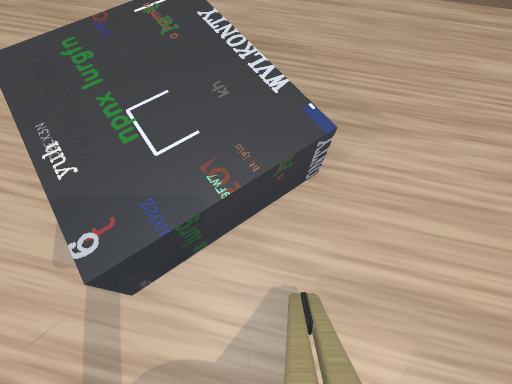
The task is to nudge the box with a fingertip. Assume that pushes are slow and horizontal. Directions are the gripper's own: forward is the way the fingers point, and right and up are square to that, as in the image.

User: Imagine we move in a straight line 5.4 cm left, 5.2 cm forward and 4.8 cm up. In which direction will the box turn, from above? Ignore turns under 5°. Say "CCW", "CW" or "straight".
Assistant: straight

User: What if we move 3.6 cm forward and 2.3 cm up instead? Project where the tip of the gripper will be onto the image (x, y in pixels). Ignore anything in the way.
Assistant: [295, 216]

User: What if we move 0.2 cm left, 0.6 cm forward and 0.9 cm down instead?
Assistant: [296, 303]
